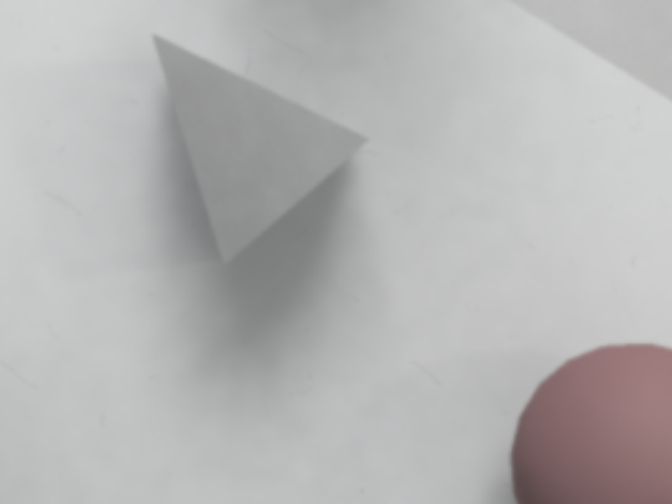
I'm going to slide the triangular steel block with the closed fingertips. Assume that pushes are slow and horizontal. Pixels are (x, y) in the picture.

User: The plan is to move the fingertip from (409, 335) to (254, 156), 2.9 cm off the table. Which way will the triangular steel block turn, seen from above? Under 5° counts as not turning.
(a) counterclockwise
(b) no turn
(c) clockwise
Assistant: b
